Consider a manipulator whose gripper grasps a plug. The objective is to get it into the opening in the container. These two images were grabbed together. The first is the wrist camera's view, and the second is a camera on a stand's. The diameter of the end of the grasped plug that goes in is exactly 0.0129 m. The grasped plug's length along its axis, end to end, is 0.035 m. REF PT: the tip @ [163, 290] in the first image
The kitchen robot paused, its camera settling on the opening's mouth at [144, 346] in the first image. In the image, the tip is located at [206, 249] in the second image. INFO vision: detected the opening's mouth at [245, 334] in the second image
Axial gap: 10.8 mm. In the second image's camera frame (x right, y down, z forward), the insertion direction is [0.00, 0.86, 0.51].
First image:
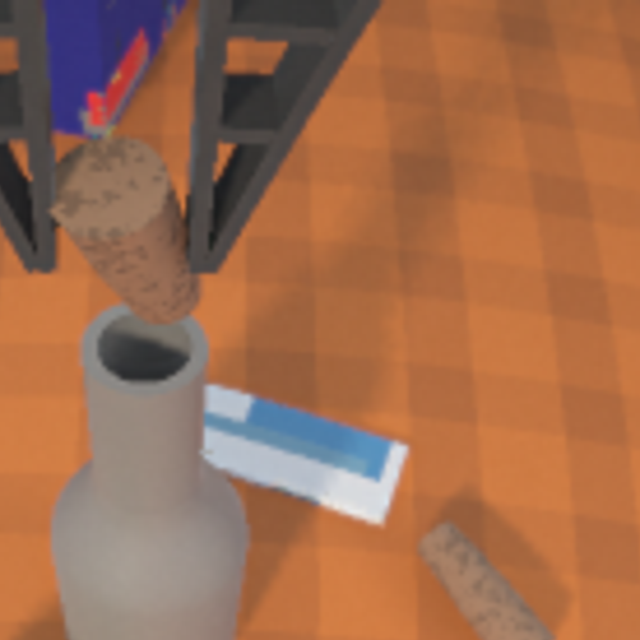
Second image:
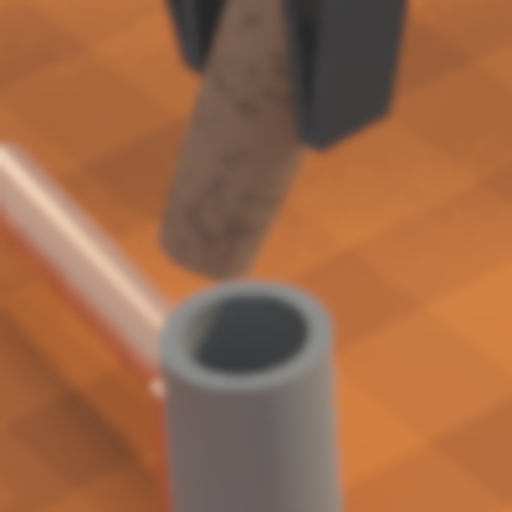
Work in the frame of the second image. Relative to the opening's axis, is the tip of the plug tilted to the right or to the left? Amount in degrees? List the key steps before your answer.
Tip at [206, 249]
20 mm back along its center line: [264, 93]
If it were straight, that would be at [194, 93]
The difference has a component of 69.7 px to the right
At about 9.88 px/mm, that's 69.7 / 9.88 = 7.1 mm
Its upper end leans asin(7.1 / 20) = 21° that way, so its tip points to the left
Answer: left, 21 degrees
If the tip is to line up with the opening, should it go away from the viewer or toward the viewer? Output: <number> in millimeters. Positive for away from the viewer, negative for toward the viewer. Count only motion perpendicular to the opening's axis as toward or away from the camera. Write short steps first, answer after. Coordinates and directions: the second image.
The second image: tip at [206, 249], opening at [245, 334]
The first image: tip at [163, 290], opening at [144, 346]
Let g be the gap along the axis, d the offset away from the second image's camera, and s the offset to the right in the second image
s ≈ -3.4 mm
In the second image it looks 9.1 mm out along the axis: 0.78 g + 0.63 d = 9.1
In the first image it looks 8.2 mm out along the axis: 0.6 g - 0.48 d - 0.64 s = 8.2
Solving: g = 10.8 mm, d = 1.0 mm
Answer: -1.0
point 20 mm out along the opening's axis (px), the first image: [141, 260]
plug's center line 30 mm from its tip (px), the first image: [117, 204]
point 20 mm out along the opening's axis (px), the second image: [234, 181]
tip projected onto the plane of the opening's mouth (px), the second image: [212, 331]
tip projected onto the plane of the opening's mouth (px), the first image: [163, 335]
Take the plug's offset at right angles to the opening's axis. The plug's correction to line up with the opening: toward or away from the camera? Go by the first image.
Toward
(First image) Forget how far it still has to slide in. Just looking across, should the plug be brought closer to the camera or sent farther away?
closer
